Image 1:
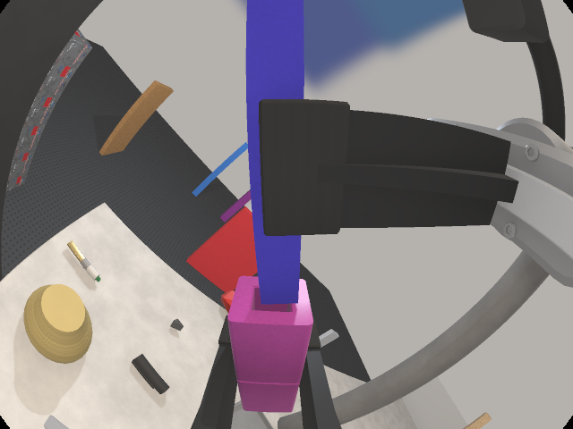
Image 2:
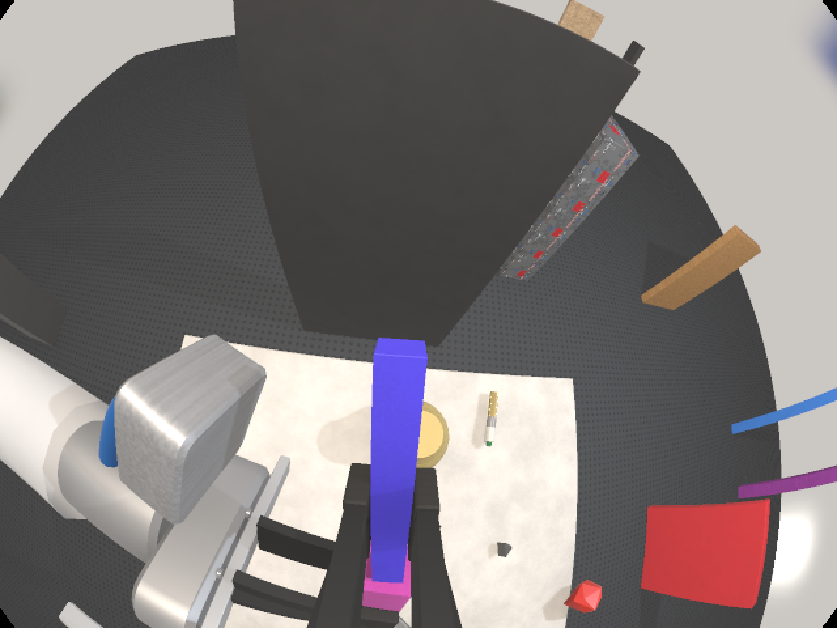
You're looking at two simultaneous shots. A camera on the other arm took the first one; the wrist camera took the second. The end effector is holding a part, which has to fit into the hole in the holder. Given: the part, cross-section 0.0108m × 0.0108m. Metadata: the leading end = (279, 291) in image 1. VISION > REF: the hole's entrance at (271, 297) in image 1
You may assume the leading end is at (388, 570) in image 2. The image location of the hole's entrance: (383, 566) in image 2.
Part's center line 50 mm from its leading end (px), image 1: (275, 114)
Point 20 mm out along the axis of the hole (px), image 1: (274, 238)
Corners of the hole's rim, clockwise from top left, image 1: (254, 286), (289, 288), (290, 310), (251, 308)
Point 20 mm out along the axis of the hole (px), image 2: (393, 542)
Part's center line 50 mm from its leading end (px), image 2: (392, 478)
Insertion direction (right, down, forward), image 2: [-0.25, 0.92, 0.29]
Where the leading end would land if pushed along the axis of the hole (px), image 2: (387, 572)
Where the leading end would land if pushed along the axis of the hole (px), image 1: (279, 294)

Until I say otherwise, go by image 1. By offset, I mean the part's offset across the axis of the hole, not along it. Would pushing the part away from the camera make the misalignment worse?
Yes

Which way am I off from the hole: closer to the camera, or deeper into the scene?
Deeper into the scene.

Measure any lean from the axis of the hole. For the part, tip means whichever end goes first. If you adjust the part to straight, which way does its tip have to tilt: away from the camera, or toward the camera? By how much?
Toward the camera, 9.7 degrees

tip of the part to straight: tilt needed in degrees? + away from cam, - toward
-9.7°
